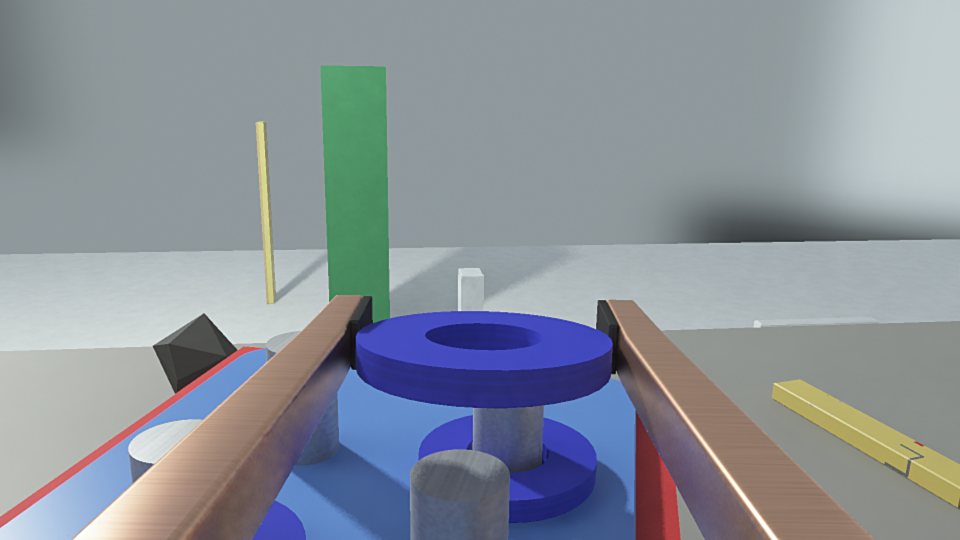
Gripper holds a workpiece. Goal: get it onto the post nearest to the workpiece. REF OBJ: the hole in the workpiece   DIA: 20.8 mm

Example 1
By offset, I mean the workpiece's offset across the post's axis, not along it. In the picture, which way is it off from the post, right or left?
right
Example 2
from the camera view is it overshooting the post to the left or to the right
to the right
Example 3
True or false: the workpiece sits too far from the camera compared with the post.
True
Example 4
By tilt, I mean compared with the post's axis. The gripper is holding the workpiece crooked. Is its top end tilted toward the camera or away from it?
away
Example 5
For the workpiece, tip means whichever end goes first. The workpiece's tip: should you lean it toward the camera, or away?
away
